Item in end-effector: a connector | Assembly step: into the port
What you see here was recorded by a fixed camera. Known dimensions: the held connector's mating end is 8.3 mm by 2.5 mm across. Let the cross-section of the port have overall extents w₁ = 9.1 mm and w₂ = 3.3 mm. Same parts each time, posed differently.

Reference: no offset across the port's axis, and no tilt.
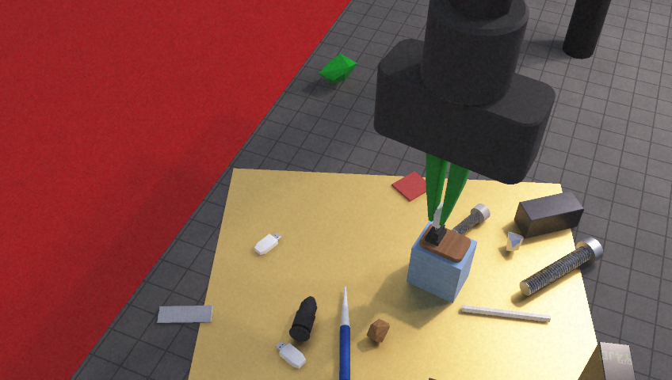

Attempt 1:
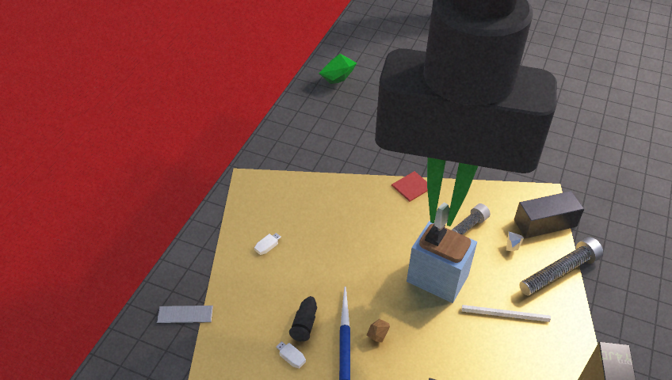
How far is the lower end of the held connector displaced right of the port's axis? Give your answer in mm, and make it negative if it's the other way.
3

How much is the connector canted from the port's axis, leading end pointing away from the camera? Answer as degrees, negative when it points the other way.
-1.9

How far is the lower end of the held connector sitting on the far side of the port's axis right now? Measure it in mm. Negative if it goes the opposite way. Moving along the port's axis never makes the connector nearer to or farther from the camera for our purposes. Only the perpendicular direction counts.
0
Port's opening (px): (437, 227)
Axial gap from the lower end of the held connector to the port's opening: 0 mm

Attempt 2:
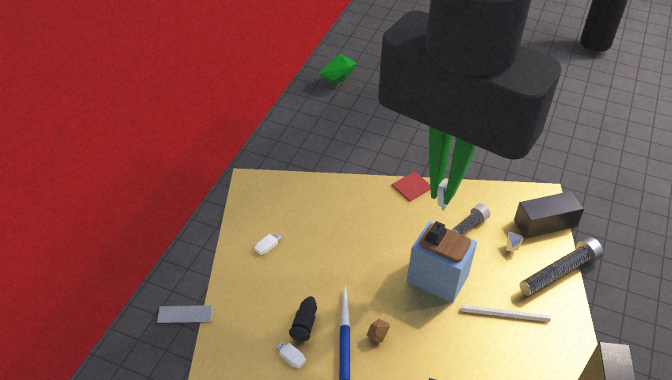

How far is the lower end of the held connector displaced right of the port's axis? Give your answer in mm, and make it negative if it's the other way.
3

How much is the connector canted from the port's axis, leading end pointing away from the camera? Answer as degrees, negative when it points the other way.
-4.0

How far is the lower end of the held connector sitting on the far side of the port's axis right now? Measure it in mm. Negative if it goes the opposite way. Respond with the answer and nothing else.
10
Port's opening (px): (437, 227)
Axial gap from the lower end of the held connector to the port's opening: 18 mm

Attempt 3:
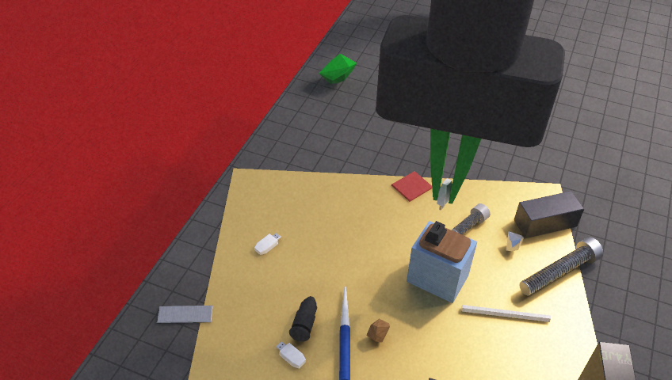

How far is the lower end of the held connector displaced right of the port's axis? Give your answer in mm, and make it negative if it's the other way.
1

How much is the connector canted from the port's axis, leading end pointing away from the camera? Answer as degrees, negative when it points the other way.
-8.8

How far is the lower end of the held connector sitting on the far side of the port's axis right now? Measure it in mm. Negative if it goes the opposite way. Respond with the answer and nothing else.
1
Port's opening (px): (437, 227)
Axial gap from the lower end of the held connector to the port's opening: 27 mm

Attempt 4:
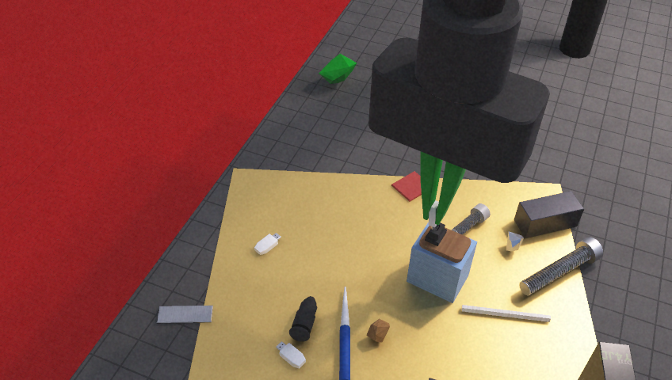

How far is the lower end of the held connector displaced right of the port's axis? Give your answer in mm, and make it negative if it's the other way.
-3

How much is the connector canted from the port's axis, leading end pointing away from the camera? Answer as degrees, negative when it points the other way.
-1.2

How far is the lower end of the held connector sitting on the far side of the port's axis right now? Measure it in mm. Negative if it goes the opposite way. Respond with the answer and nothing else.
0
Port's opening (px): (437, 227)
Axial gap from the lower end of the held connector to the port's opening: 0 mm

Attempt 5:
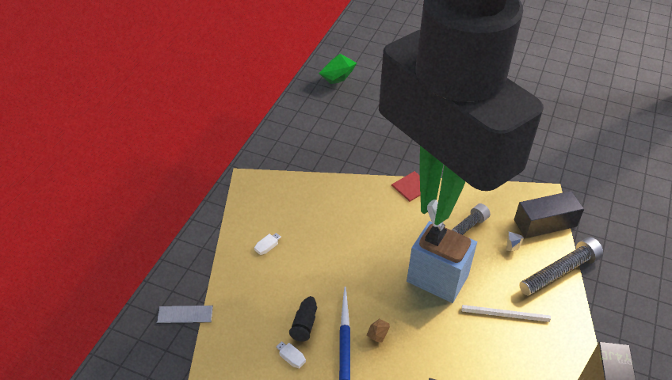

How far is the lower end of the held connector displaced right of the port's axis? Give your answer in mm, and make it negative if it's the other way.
4

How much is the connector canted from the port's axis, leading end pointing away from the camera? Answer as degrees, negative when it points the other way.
-11.3

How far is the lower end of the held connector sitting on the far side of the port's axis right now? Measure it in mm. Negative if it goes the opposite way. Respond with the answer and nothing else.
-1
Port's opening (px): (437, 227)
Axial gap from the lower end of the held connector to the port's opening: 1 mm

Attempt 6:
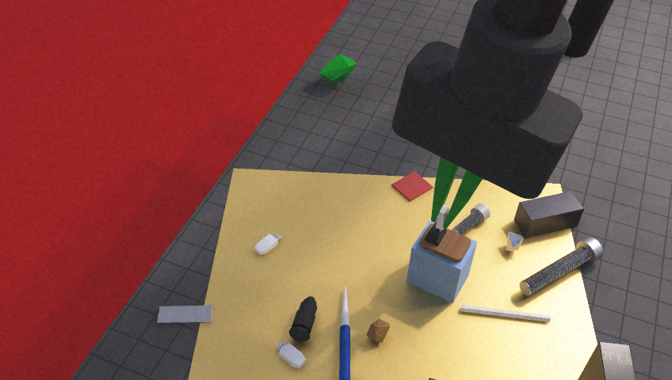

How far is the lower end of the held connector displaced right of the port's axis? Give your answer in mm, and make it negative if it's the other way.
4

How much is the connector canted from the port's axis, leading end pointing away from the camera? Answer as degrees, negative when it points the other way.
5.2

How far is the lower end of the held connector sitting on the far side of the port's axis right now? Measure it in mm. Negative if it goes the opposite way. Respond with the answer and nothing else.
0
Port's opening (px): (437, 227)
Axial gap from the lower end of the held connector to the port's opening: 1 mm

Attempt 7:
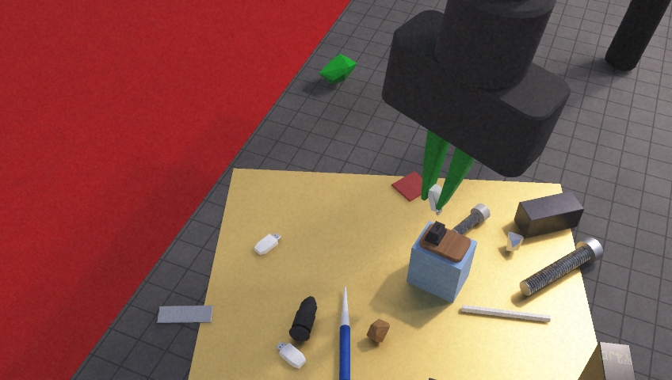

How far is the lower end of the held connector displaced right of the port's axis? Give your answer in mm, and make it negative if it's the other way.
-1

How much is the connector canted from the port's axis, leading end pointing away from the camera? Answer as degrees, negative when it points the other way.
-5.7

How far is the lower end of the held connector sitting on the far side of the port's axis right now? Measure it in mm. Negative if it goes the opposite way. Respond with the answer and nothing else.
-2
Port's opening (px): (437, 227)
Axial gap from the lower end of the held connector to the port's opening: 23 mm
